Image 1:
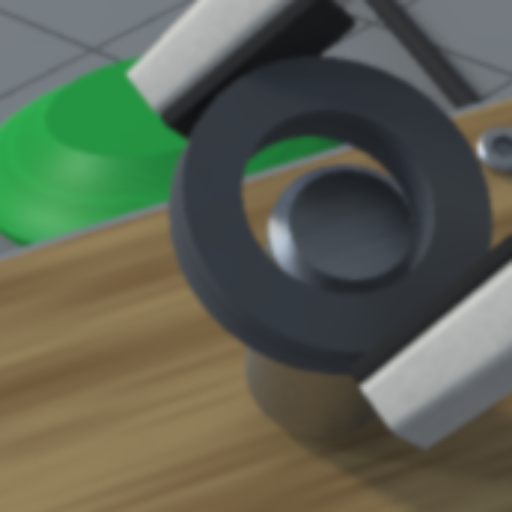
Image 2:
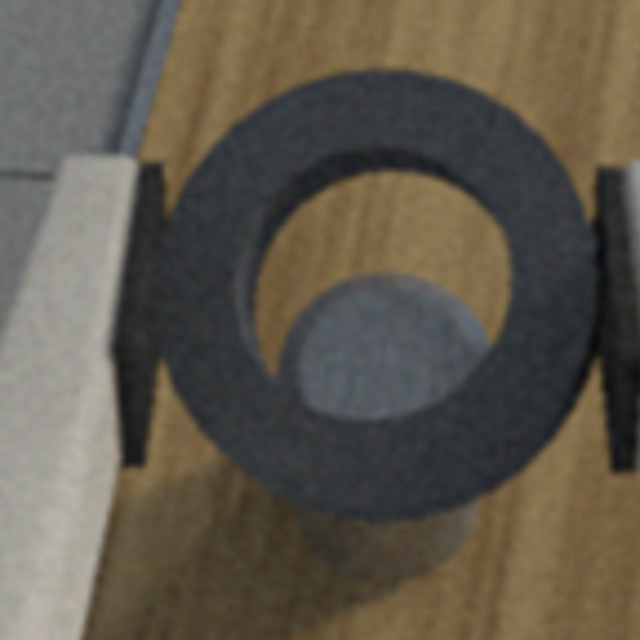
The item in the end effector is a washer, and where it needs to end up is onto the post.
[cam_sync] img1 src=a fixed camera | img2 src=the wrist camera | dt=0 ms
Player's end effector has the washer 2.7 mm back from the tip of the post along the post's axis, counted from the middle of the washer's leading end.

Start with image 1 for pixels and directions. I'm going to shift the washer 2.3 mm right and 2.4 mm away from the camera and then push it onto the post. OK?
Not yet. Tilt the washer's rear end 10.9 deg left and 3.5 deg away from the camera, pivoting on its leading end. Then make that move, and push it straight on.
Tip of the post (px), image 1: (350, 224)
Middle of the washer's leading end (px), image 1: (321, 226)
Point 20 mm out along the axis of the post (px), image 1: (378, 95)
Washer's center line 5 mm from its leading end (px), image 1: (338, 201)
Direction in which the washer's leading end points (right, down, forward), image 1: [-0.25, 0.47, 0.85]
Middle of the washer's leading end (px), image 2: (386, 301)
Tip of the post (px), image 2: (386, 369)
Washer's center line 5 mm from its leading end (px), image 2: (371, 280)
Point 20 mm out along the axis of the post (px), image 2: (388, 251)
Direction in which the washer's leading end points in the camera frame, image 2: [0.20, 0.41, 0.89]
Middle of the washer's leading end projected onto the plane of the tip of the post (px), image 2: (386, 316)
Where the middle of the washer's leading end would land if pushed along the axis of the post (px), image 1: (318, 242)
